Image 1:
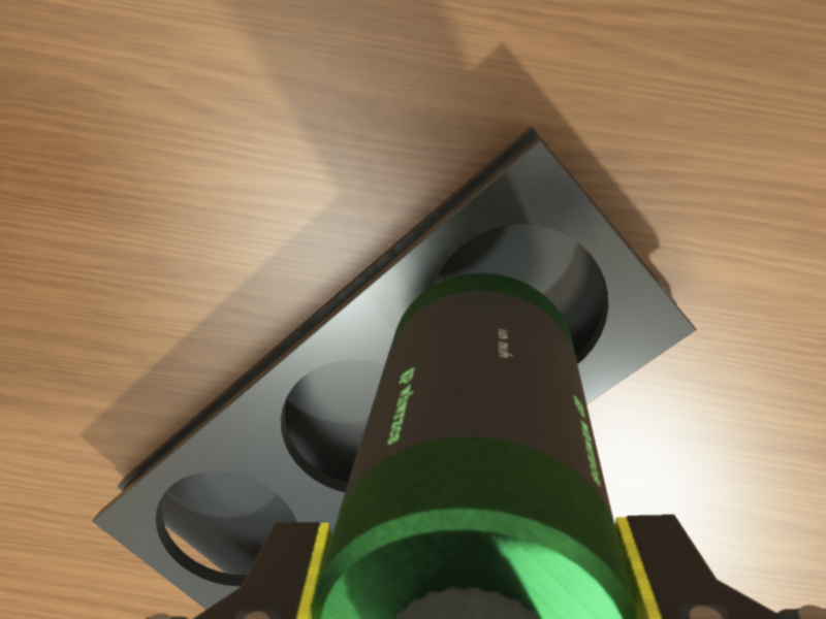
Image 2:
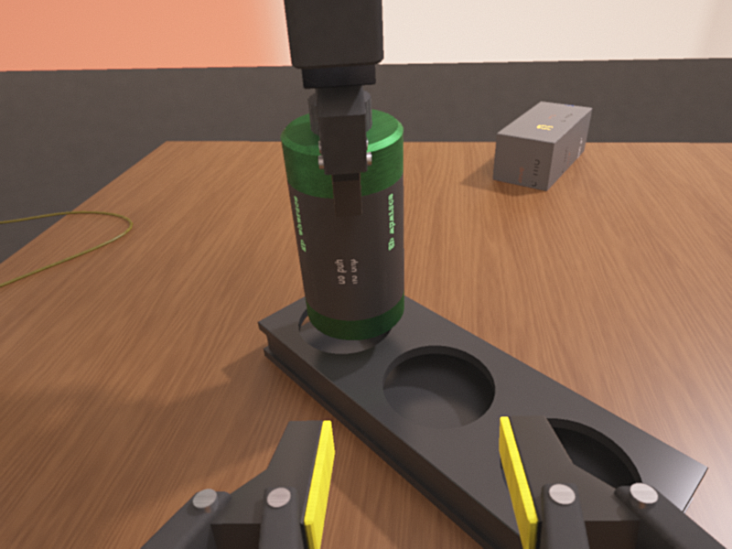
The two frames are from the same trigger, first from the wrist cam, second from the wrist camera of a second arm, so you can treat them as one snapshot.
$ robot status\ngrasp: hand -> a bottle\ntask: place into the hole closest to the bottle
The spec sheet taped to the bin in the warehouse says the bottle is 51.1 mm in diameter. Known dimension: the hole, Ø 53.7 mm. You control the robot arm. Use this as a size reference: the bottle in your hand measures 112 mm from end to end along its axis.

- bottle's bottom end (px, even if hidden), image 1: (481, 353)
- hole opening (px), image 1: (518, 309)
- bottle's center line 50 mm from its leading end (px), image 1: (477, 457)
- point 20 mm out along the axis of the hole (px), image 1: (524, 338)
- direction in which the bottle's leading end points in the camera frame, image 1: [0.11, -0.40, 0.91]
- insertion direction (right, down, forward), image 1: [0.06, -0.40, 0.91]
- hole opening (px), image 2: (346, 320)
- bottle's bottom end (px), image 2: (356, 309)
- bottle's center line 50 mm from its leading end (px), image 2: (349, 228)
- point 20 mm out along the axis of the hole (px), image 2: (343, 292)
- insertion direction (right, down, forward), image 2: [0.05, 0.84, 0.54]
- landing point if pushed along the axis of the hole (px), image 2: (358, 333)
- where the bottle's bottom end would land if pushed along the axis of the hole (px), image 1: (480, 328)
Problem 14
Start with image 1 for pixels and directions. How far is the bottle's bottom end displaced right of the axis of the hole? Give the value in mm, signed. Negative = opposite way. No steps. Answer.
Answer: -12
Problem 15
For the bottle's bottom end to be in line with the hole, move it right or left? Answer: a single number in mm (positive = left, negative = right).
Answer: -12
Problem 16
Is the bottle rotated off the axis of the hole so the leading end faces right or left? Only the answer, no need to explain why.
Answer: right
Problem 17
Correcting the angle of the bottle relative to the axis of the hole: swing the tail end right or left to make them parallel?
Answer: right
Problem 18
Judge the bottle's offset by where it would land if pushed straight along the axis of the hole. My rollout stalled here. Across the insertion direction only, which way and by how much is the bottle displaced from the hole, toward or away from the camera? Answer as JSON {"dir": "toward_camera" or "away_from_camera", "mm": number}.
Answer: {"dir": "away_from_camera", "mm": 5}
